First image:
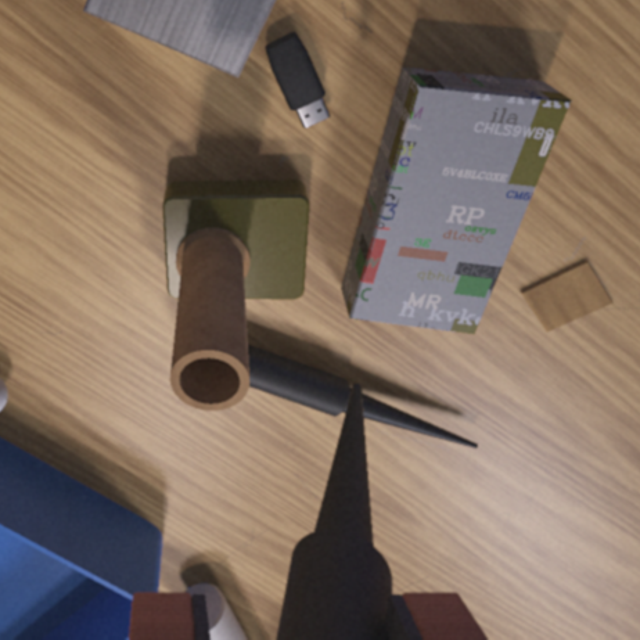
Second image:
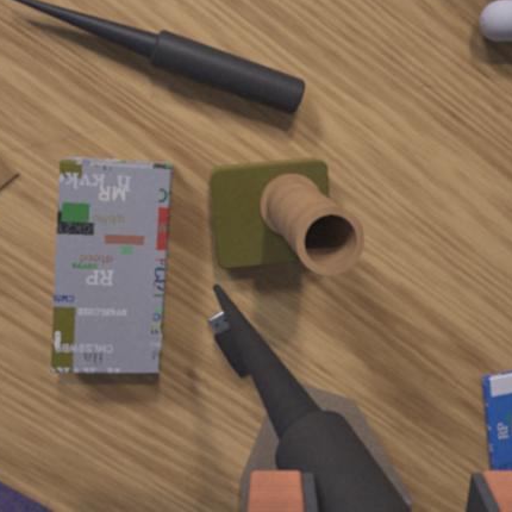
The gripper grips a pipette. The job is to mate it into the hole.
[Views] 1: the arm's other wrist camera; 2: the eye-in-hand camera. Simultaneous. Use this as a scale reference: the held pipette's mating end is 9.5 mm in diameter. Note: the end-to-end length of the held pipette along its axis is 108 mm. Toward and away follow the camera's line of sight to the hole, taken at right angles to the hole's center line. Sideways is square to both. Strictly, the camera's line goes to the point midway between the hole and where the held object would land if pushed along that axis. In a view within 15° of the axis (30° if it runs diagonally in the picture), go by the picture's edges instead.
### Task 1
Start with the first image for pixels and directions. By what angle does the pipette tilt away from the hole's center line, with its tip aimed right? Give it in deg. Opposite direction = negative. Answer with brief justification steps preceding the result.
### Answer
Tip at [357, 387]
50 mm back along its center line: [342, 553]
If it were straight, that would be at [416, 619]
The difference has a component of 70.2 px left
At about 7.05 px/mm, that's 70.2 / 7.05 = 10.0 mm
Its tail end leans asin(10.0 / 50) = 12° that way, so its tip points right
So: +12
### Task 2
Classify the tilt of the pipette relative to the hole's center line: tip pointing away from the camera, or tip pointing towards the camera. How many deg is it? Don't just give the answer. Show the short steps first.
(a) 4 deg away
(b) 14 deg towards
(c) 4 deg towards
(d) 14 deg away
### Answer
If it were straight, the pipette would be seen about 43° from end-on
It's seen about 29° from end-on
Its tail end leans 43 - 29 = 14° towards the camera, so its tip points away from the camera
So: d
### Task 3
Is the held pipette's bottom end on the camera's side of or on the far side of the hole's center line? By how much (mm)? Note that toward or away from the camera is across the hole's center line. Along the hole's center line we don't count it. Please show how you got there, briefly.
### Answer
The first image: tip at [357, 387], hole at [209, 381]
The second image: tip at [216, 287], hole at [330, 241]
Let g be the gap along the axis, d the offset away from the first image's camera, and s the offset to the right in the first image
s ≈ 32.5 mm
In the first image it looks -0.4 mm out along the axis: 0.67 g + 0.73 d - 0.11 s = -0.4
In the second image it looks -13.0 mm out along the axis: 0.35 g - 0.76 d - 0.55 s = -13.0
Solving: g = 7.8 mm, d = -2.8 mm
So: Camera's side, 2.8 mm
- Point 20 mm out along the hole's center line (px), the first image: [207, 446]
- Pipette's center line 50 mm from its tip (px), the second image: [304, 430]
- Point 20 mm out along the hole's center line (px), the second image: [353, 261]
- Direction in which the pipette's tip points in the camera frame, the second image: [-0.35, -0.28, 0.89]
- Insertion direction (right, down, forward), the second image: [-0.12, -0.09, 0.99]
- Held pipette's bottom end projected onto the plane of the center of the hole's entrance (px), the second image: [214, 277]
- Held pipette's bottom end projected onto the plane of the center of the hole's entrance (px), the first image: [350, 363]
